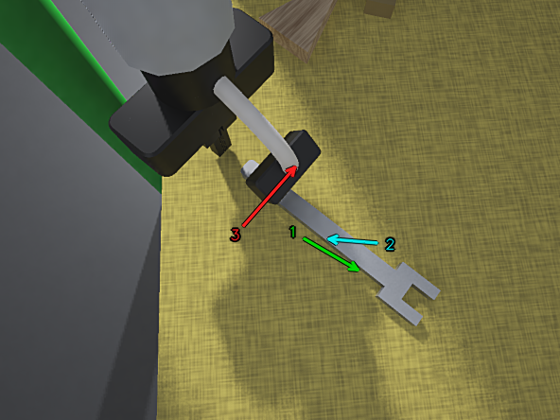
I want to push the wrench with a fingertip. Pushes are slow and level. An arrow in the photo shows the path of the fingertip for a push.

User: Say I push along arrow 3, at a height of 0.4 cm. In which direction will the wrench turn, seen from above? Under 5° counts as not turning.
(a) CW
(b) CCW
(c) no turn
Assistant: a
